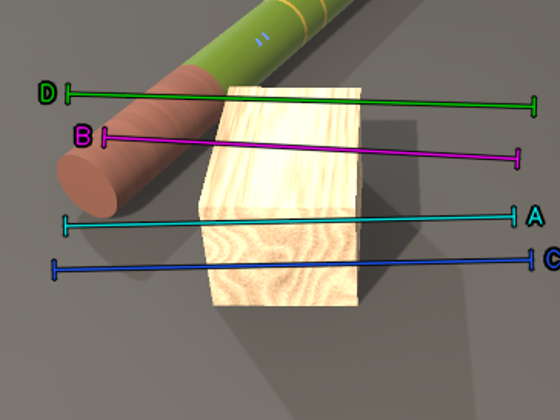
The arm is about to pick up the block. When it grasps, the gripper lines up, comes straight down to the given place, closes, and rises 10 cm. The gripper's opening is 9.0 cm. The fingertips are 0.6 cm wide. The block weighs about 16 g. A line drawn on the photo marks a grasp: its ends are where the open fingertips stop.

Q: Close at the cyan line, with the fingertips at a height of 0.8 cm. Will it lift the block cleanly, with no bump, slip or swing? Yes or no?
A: Yes
